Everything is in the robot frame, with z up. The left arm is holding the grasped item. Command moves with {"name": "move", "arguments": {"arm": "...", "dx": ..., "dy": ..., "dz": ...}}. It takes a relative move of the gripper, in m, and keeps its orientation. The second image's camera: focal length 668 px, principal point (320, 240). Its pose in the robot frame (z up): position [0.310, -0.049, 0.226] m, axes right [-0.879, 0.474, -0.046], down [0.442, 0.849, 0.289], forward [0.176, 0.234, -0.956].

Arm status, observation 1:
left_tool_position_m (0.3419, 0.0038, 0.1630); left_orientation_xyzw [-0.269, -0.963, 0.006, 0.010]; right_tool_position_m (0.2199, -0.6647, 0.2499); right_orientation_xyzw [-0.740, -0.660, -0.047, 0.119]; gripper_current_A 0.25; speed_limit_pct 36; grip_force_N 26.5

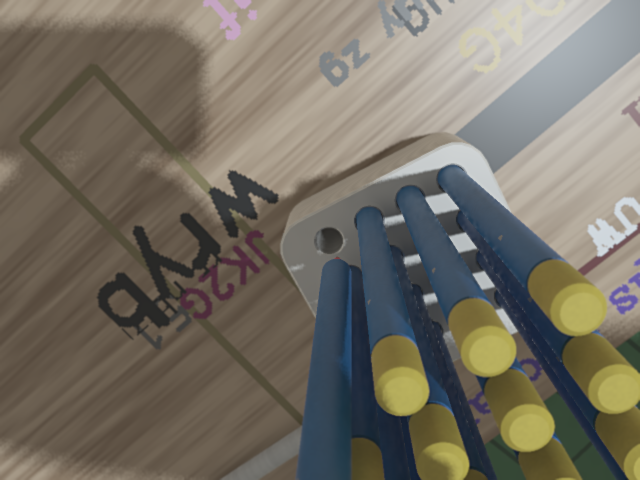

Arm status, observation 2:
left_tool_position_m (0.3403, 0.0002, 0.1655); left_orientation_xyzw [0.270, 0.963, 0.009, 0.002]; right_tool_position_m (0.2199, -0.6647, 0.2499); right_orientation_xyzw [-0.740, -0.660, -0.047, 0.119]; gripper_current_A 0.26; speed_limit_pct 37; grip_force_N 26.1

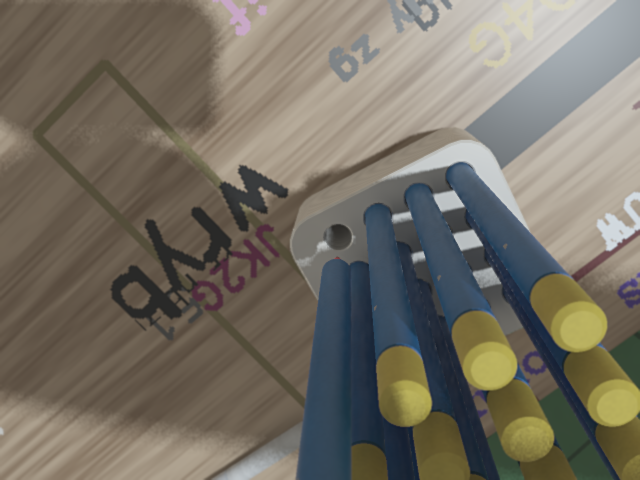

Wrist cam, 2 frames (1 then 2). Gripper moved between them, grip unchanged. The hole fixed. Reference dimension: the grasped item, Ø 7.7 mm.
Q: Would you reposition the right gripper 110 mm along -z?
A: {"name": "move", "arguments": {"arm": "right", "dx": 0.0000, "dy": 0.0000, "dz": -0.1100}}
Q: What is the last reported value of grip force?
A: 26.1 N
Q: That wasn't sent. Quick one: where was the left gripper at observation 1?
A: (0.3419, 0.0038, 0.1630)
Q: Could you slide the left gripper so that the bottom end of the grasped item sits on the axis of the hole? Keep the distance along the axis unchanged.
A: {"name": "move", "arguments": {"arm": "left", "dx": 0.0001, "dy": -0.0002, "dz": 0.0000}}
